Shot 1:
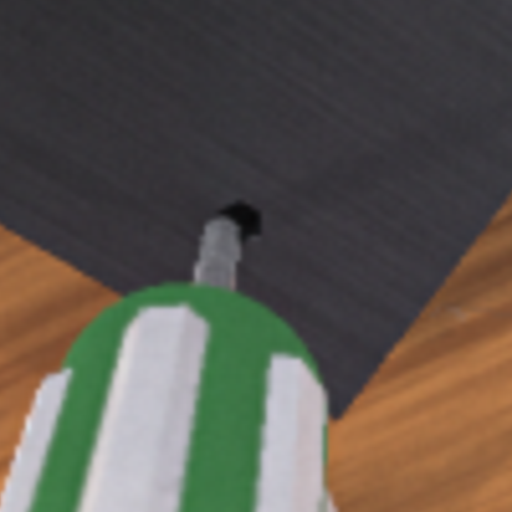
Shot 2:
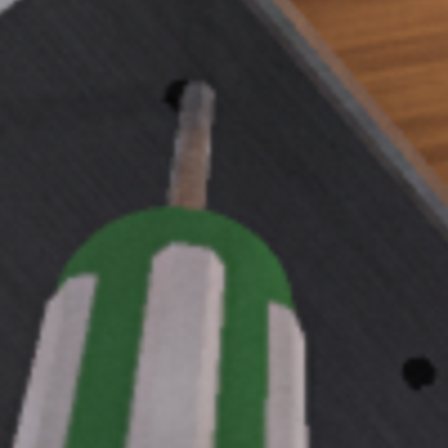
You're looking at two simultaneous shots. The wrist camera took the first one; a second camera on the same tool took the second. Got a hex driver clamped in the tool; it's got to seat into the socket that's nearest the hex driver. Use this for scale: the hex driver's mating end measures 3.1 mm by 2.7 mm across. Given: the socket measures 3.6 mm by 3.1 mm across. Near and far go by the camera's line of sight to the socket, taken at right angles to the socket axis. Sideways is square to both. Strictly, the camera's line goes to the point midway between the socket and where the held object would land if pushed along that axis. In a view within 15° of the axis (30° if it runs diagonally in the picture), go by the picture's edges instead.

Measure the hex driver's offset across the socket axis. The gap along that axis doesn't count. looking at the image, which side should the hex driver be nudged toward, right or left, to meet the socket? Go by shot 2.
left
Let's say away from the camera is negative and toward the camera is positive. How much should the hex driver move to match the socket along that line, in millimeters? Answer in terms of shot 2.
-0.9 mm
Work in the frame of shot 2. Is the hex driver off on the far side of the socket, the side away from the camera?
No
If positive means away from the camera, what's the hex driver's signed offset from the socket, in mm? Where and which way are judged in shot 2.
-0.9 mm
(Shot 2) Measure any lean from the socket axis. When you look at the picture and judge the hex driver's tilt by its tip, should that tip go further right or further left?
The tip should go further right.
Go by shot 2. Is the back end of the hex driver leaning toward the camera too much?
No
